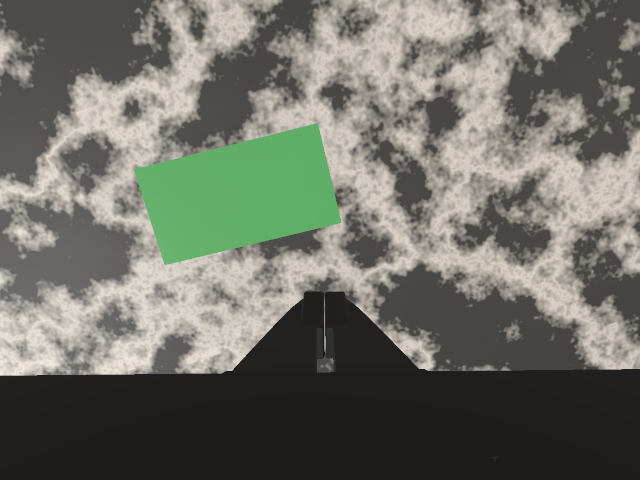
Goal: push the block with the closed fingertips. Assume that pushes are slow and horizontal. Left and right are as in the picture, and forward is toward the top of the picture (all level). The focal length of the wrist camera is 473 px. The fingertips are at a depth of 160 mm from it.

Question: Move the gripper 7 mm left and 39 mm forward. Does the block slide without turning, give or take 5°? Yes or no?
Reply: No

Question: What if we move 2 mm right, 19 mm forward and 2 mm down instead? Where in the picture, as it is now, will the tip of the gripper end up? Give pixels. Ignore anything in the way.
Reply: (331, 248)

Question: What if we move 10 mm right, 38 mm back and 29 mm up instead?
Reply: (359, 461)

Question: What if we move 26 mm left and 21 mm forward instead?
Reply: (244, 242)
